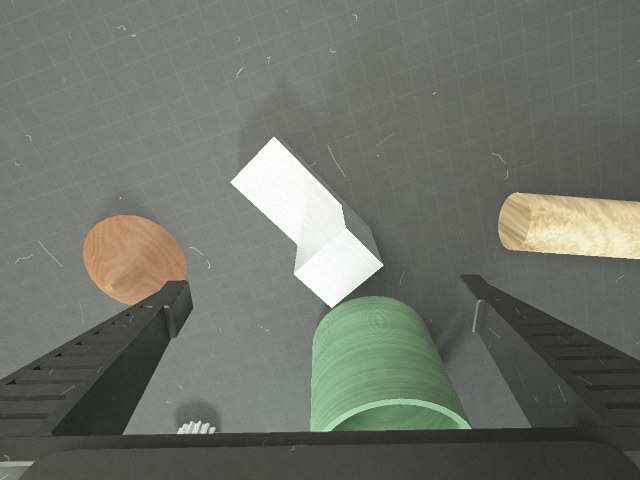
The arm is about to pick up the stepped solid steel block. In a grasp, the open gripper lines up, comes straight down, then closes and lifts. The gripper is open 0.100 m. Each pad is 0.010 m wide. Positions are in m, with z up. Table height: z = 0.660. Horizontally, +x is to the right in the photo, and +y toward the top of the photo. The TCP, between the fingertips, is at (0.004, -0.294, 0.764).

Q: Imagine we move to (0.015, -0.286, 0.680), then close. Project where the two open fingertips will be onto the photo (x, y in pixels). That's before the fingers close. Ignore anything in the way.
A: (254, 207) and (425, 203)

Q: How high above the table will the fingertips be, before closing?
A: 0.020 m

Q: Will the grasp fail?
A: Yes
